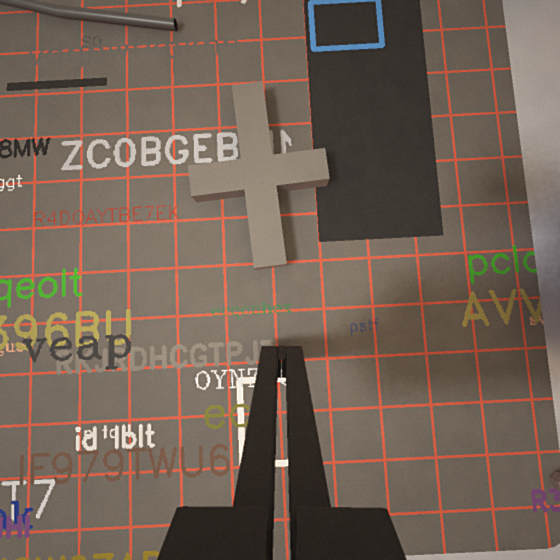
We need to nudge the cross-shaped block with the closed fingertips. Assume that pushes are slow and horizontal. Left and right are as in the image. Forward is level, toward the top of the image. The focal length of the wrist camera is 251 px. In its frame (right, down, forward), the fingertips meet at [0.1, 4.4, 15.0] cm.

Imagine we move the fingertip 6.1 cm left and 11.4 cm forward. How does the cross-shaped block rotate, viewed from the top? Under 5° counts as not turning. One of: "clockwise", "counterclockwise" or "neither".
clockwise

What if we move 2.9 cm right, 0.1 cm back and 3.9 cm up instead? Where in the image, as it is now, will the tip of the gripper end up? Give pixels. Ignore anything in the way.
[346, 376]
